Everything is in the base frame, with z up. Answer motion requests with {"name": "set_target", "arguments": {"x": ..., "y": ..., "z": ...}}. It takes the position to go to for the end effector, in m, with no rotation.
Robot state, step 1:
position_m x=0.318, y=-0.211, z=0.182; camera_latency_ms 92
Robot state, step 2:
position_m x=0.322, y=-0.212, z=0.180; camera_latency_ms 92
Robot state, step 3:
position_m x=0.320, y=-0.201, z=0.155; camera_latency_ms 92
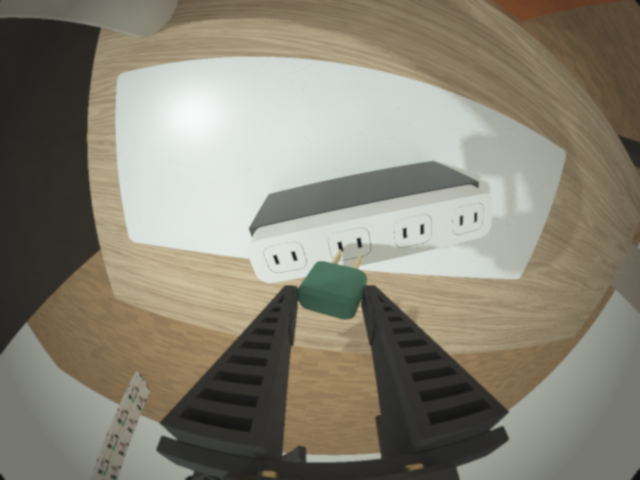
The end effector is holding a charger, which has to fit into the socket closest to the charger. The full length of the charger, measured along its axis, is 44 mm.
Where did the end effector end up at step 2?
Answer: x=0.322, y=-0.212, z=0.180
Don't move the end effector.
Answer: {"name": "set_target", "arguments": {"x": 0.320, "y": -0.201, "z": 0.155}}
